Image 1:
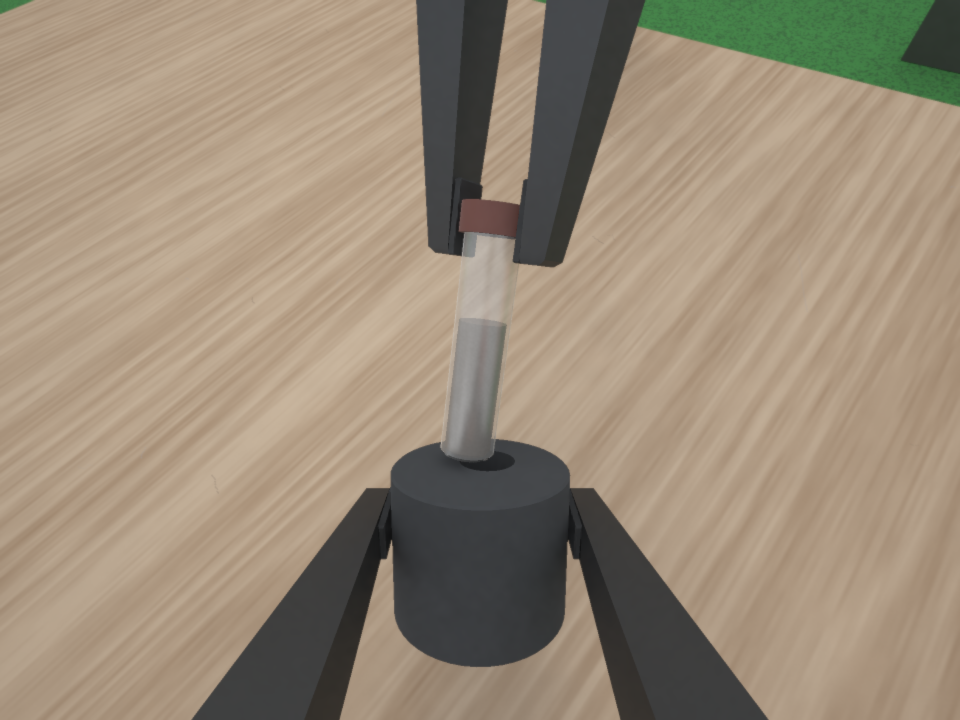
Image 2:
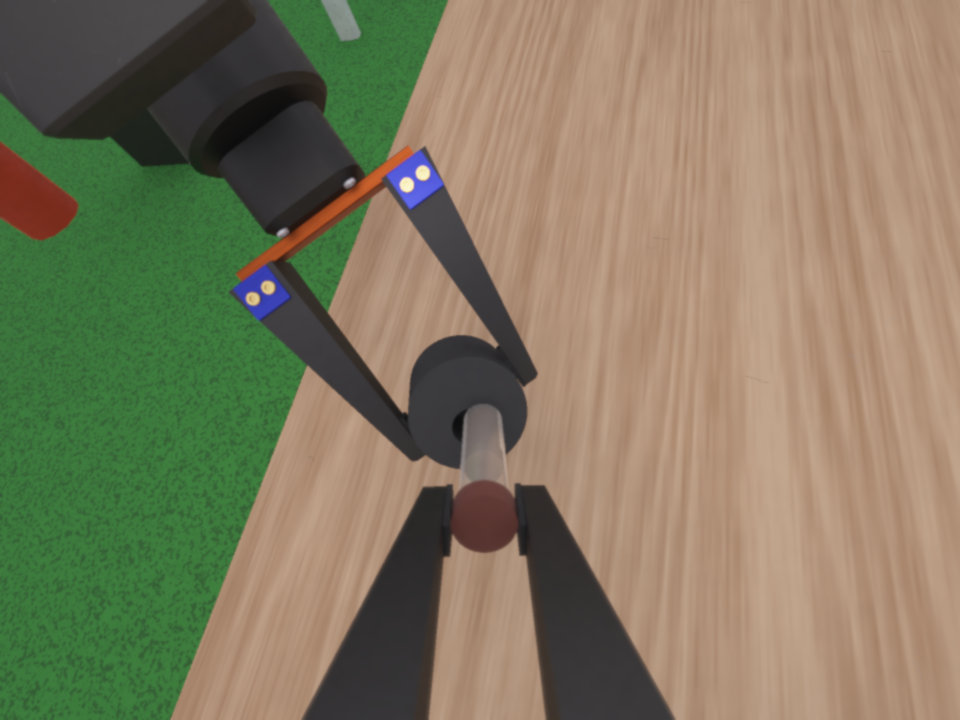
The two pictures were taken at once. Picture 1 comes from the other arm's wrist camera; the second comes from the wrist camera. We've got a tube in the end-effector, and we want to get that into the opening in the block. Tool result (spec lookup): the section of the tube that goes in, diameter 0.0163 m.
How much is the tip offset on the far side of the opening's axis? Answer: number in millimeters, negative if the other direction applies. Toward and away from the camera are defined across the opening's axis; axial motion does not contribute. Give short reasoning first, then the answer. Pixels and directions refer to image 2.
Image 2: tip at (482, 420), opening at (471, 426)
Image 1: tip at (466, 452), opening at (487, 460)
Let g be the gap along the axis, d the offset away from image 2's camera, and s the offset to the right in image 2
s ≈ 5.7 mm
In image 2 it looks -1.4 mm out along the axis: 0.4 g + 0.91 d - 0.03 s = -1.4
In image 1 it looks 2.4 mm out along the axis: 0.93 g + 0.34 d + 0.12 s = 2.4
Solving: g = 2.8 mm, d = -2.6 mm
So: -2.6
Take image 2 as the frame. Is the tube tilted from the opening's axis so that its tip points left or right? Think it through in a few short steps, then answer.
Tip at (482, 420)
50 mm back along its center line: (483, 482)
If it were straight, that would be at (501, 477)
The difference has a component of 18.4 px left
At about 2.99 px/mm, that's 18.4 / 2.99 = 6.2 mm
Its back end leans asin(6.2 / 50) = 7° that way, so its tip points right
So: Right
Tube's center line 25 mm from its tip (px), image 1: (476, 372)
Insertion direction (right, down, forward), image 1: [0.00, 0.99, 0.17]
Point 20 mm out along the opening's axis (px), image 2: (476, 446)
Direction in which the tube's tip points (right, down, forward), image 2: [0.00, -0.30, 0.95]
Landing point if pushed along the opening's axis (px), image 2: (482, 417)
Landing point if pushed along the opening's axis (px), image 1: (466, 460)
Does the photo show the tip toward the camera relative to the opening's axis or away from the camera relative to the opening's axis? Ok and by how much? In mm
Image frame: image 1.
Toward, 0.5 mm
